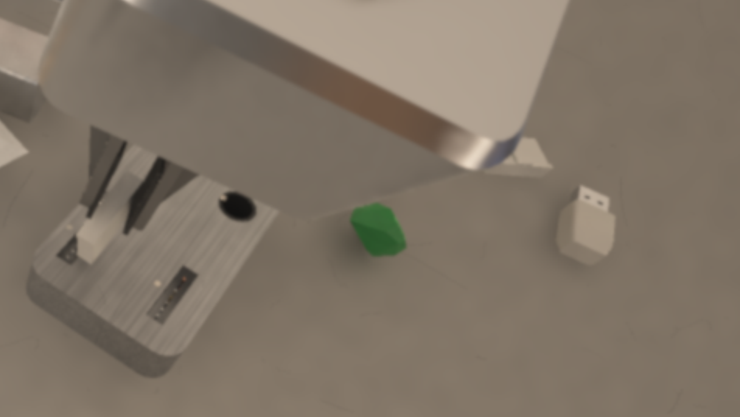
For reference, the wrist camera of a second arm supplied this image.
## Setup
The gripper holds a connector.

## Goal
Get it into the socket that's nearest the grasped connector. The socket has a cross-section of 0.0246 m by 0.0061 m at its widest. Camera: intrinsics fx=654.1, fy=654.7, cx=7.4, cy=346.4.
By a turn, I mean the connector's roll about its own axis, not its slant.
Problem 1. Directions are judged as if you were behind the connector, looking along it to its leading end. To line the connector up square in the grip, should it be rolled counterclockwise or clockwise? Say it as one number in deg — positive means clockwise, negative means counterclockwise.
-14
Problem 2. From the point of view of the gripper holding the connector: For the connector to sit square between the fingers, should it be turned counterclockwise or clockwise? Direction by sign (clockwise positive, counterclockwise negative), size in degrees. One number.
-14
